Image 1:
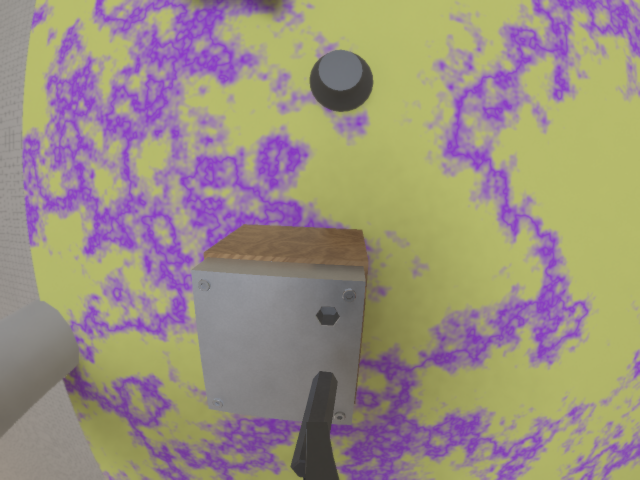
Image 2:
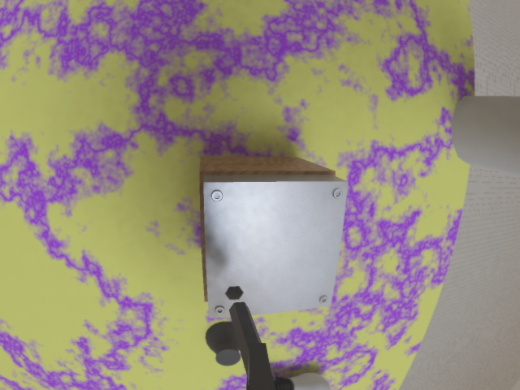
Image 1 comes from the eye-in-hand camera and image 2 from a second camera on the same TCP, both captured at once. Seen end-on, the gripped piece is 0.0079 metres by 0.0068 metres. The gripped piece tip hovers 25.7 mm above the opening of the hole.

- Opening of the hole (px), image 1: (327, 316)
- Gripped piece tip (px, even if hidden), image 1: (325, 379)
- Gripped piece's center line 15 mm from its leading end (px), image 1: (319, 409)
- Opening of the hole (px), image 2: (234, 293)
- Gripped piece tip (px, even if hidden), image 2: (238, 308)
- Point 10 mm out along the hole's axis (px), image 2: (236, 305)
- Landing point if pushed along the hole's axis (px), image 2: (231, 276)
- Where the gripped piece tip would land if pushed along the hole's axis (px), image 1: (329, 339)

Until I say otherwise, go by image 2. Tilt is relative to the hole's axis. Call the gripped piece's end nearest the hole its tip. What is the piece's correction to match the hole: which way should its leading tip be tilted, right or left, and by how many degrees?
Right, 3 degrees

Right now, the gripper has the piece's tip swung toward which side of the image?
Left

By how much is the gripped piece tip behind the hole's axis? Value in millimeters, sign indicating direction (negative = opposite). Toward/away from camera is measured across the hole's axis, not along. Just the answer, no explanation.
-10

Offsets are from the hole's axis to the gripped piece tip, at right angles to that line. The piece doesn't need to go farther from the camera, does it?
Yes, it does.

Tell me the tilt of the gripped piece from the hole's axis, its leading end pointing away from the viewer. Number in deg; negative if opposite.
0

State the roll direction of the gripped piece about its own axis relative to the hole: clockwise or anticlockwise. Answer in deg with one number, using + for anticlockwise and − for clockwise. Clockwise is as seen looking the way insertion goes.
-2

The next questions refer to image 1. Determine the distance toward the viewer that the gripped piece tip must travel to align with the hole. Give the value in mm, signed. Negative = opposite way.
10
